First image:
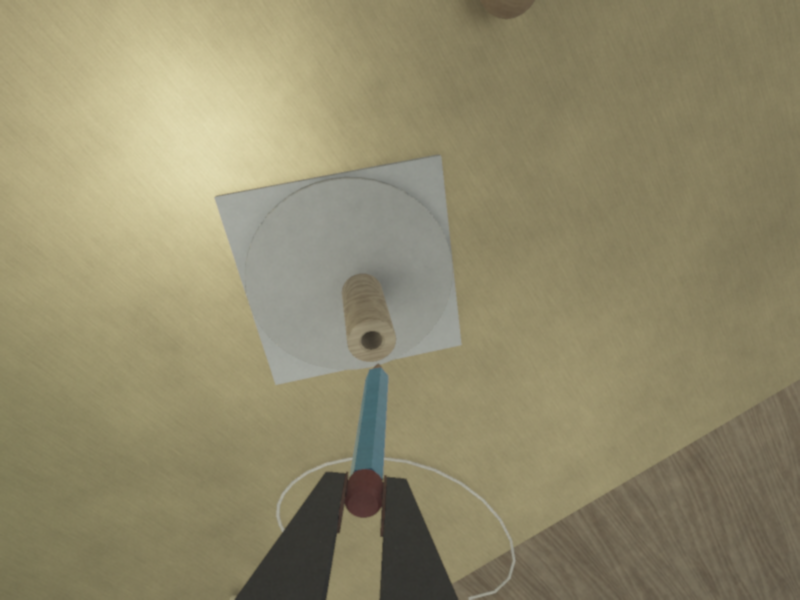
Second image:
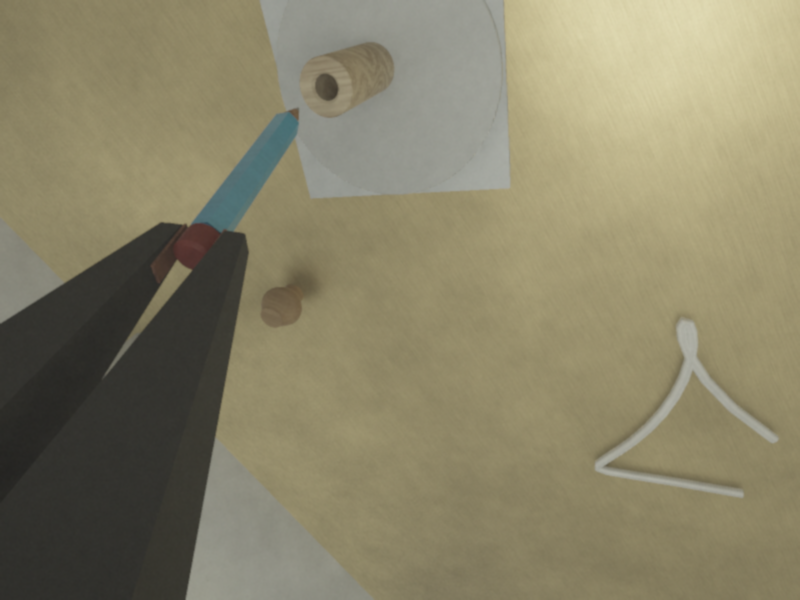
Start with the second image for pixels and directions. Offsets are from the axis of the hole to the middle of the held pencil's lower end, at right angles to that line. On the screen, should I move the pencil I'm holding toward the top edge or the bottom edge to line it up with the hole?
top

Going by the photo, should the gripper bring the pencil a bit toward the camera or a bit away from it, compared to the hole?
A bit toward the camera, 1.6 mm.

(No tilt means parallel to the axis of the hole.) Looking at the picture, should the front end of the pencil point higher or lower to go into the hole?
lower

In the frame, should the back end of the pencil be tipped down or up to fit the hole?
up

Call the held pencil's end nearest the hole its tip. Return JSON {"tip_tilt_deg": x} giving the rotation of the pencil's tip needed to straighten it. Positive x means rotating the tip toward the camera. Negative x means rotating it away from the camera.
{"tip_tilt_deg": 4}

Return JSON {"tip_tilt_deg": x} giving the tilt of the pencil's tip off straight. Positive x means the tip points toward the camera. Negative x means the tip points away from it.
{"tip_tilt_deg": -4}
